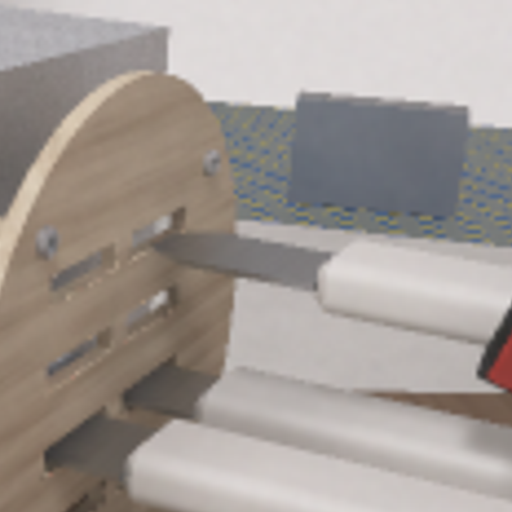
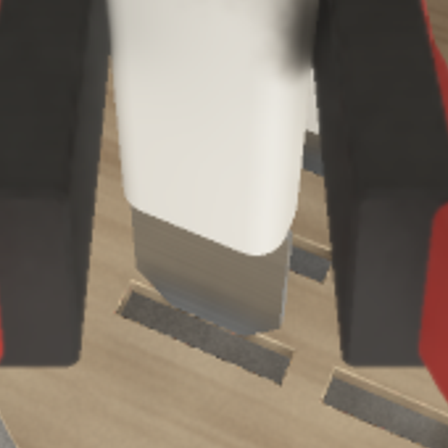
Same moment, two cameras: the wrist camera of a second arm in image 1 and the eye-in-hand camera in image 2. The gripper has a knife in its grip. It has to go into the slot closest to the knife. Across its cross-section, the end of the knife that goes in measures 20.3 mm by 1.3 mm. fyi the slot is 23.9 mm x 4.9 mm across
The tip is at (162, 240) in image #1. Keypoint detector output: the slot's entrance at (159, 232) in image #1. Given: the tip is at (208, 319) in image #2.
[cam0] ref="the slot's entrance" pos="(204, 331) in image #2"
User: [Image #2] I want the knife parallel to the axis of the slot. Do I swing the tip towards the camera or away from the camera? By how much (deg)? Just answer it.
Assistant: 0 degrees
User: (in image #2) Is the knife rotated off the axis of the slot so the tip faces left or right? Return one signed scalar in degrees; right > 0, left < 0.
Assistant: 0
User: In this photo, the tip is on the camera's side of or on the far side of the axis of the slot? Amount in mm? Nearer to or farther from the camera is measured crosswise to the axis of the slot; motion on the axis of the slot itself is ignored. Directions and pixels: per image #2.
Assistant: 1.4 mm to the far side
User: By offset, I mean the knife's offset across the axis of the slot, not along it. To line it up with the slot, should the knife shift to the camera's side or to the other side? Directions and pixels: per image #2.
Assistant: the camera's side
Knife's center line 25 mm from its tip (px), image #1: (289, 265)
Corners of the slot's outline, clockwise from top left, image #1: (132, 234), (186, 205), (184, 230), (131, 260)
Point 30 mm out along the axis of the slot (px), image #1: (312, 261)
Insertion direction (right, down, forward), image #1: [-0.90, -0.19, 0.39]
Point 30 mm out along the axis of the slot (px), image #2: (203, 228)
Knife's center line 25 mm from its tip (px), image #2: (209, 234)
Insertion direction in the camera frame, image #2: [0.00, 0.63, 0.78]
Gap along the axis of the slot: 0.7 mm
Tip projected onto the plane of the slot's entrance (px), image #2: (208, 321)
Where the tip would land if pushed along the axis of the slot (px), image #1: (159, 239)
